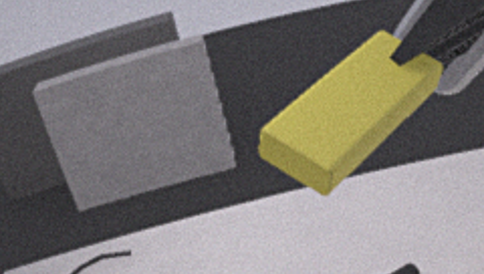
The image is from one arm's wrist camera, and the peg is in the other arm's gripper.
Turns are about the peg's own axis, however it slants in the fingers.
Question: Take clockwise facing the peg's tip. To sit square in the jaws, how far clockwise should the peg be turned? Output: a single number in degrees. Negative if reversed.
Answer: 15
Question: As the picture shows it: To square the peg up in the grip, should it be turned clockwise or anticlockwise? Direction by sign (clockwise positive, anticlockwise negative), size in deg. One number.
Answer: 15
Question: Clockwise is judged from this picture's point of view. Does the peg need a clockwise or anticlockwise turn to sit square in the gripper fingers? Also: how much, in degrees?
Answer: Clockwise, 15°
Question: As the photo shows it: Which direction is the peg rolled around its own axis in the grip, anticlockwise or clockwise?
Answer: Anticlockwise
